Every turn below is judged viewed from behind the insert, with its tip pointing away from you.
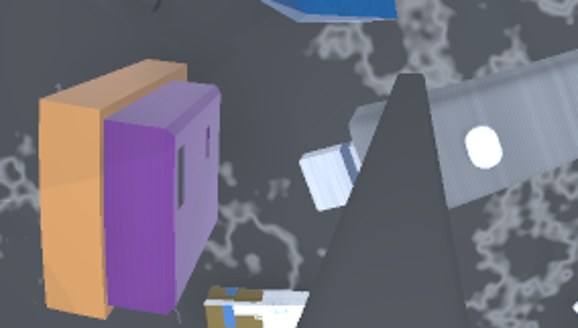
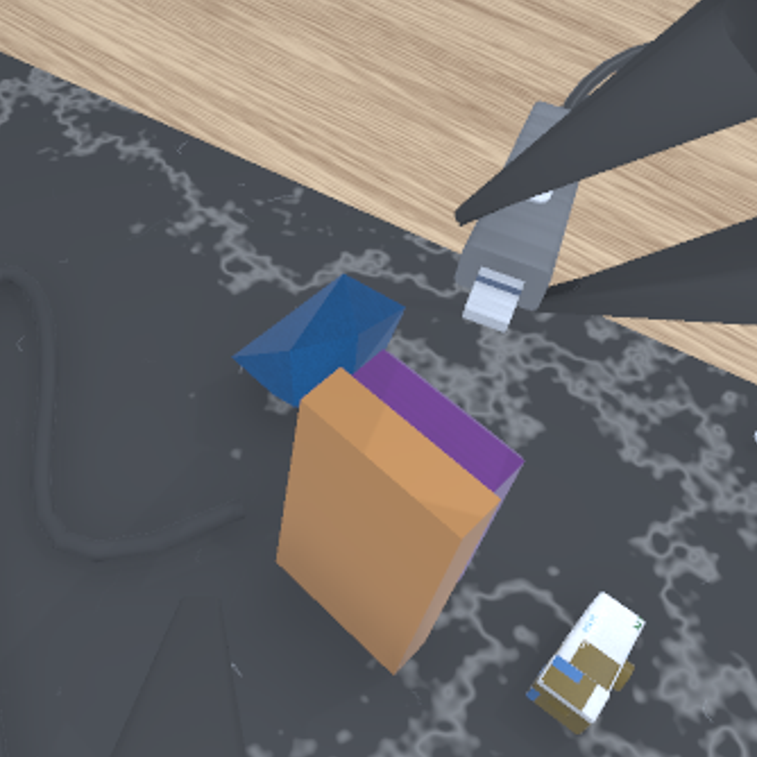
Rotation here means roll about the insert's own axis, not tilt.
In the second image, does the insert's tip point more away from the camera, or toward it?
toward
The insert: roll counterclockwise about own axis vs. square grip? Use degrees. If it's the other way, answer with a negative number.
-30
